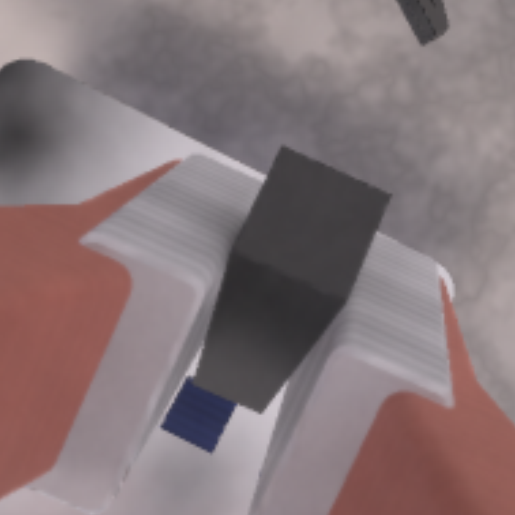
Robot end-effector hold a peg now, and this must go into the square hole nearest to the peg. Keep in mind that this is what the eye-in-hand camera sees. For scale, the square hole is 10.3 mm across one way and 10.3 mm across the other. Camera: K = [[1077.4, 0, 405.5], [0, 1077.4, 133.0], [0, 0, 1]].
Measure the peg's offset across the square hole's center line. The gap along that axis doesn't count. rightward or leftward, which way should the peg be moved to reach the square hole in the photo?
leftward
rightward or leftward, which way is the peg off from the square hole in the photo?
rightward
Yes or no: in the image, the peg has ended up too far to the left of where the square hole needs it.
No
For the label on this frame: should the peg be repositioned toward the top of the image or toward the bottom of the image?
Top
